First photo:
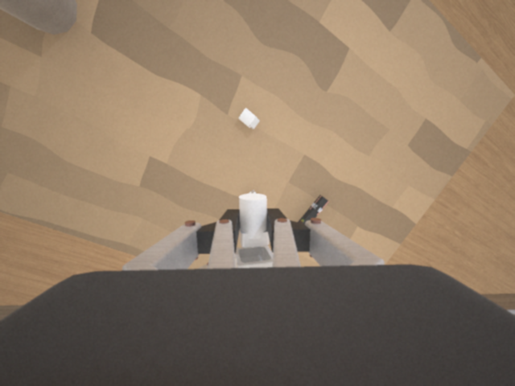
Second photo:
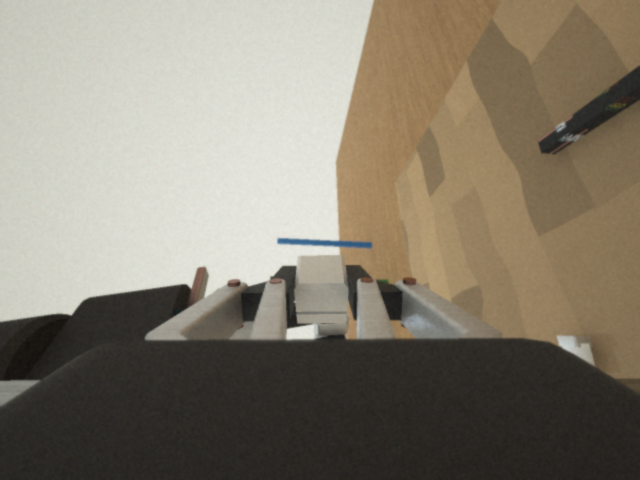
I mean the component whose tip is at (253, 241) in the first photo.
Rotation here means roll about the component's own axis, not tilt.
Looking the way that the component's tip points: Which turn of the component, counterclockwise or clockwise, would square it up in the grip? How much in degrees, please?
8.1° clockwise

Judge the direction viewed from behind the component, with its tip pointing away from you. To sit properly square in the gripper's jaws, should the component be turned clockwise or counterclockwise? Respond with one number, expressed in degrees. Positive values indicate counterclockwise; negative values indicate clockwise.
-8.1

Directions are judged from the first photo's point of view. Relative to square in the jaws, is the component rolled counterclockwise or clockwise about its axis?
counterclockwise
